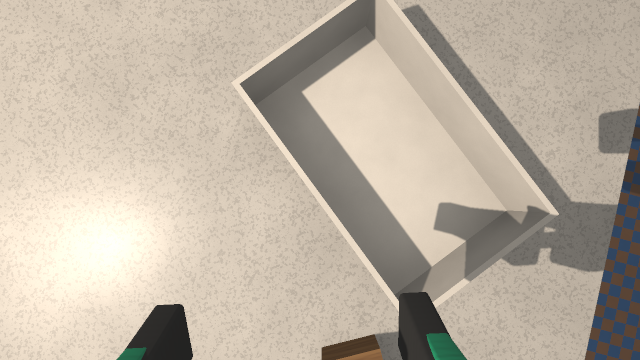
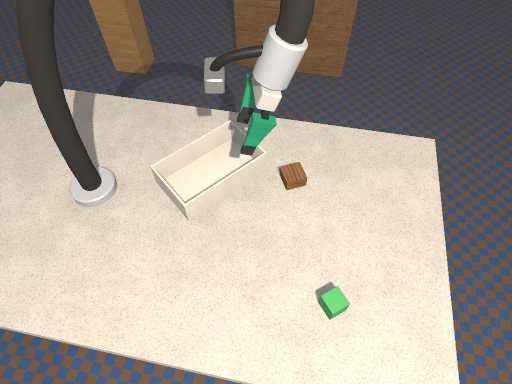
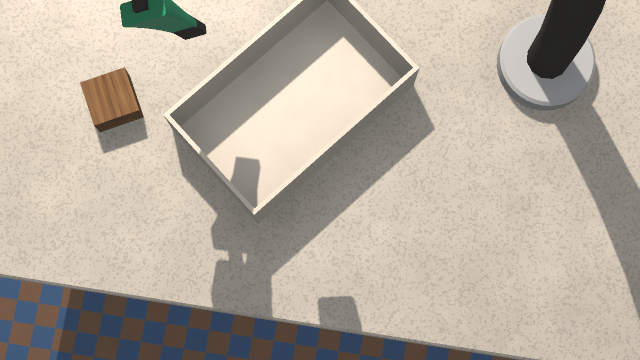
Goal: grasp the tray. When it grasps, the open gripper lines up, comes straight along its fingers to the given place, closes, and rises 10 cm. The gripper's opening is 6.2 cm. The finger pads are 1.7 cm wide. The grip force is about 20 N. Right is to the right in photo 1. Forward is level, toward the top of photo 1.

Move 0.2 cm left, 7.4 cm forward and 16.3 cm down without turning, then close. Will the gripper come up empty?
No
